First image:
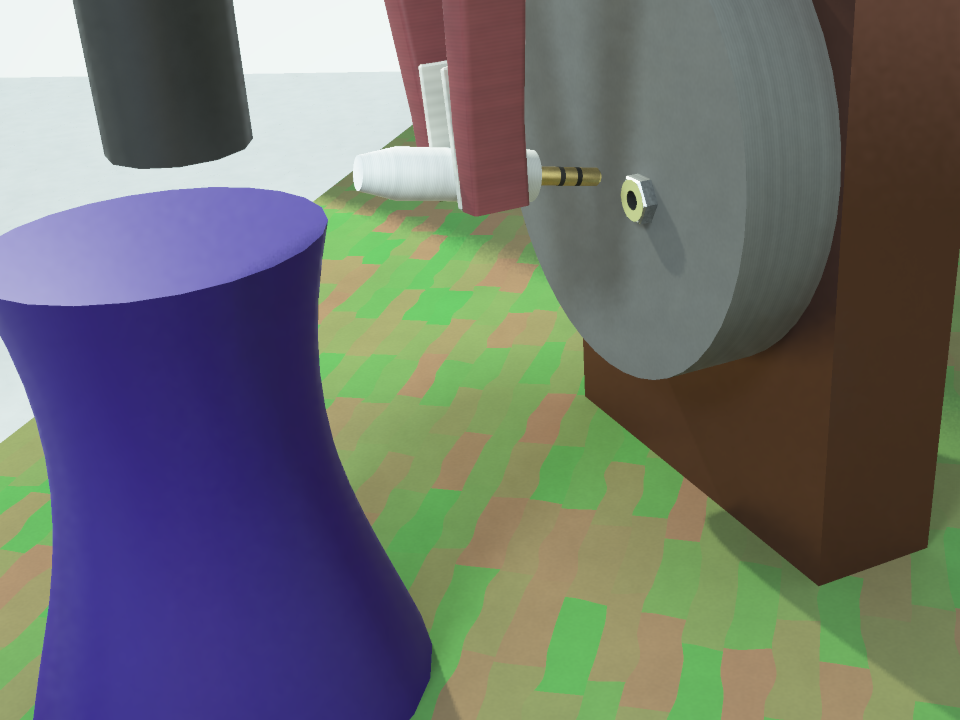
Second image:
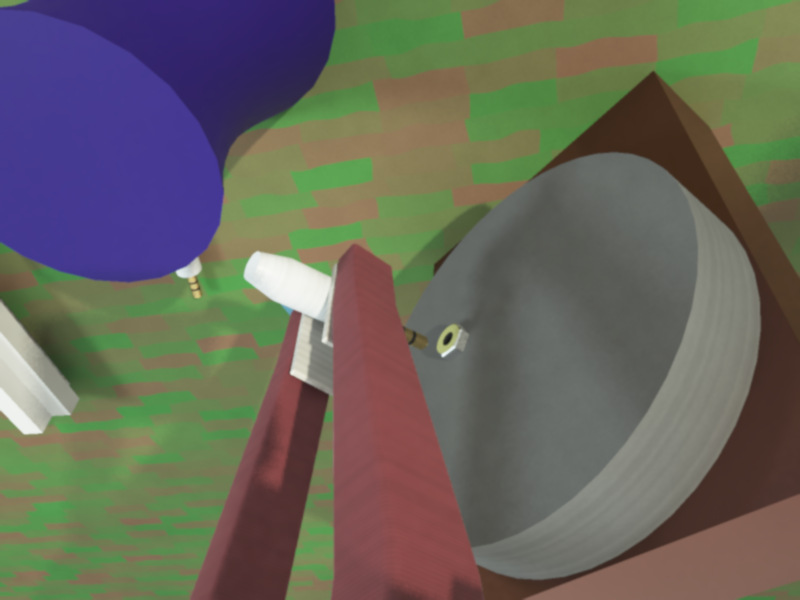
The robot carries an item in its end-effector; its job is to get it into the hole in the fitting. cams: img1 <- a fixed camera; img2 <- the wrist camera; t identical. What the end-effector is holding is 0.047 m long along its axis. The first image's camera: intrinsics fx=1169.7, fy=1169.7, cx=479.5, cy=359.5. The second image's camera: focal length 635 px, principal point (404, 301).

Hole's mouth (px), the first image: (631, 200)
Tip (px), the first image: (598, 176)
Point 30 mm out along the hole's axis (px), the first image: (490, 229)
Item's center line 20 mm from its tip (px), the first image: (501, 175)
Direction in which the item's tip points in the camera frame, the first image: [0.93, -0.04, 0.37]
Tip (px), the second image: (424, 343)
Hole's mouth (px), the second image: (447, 338)
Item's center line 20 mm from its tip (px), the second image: (358, 314)
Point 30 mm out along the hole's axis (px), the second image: (351, 280)
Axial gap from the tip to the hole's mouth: 7.3 mm
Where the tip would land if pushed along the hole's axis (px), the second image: (447, 357)
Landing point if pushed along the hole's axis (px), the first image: (631, 170)
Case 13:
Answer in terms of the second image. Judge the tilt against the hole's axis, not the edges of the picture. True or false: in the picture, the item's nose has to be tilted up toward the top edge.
False
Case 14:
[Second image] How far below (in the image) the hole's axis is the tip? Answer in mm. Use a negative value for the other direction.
4.0
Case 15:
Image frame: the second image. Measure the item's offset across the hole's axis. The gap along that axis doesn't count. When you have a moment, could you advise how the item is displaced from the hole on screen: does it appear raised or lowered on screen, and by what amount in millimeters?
Lowered, 4.0 mm
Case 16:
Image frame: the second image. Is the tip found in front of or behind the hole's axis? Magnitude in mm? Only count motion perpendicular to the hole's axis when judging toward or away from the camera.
4.5 mm in front
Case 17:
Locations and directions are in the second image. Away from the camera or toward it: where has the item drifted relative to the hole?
Toward it
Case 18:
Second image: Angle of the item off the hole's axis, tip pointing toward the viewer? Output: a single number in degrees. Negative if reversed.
-9
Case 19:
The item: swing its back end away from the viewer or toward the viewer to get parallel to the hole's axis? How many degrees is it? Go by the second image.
9° away
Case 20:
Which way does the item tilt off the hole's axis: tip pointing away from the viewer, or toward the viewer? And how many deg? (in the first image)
1° away
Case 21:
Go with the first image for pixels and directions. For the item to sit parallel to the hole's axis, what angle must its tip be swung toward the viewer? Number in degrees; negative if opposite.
1
